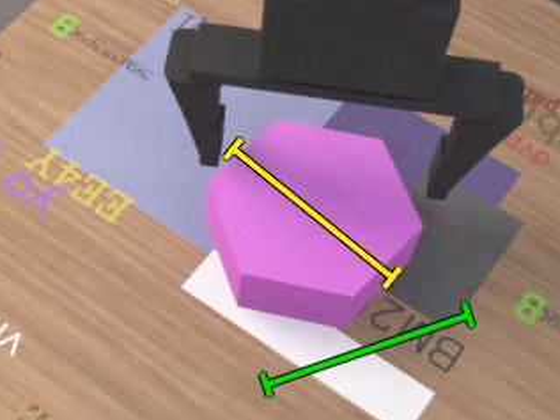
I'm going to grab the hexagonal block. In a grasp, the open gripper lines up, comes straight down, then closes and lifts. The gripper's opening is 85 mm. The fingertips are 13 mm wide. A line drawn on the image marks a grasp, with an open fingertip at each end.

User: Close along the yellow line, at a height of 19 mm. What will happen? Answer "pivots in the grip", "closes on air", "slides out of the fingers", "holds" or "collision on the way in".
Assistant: holds
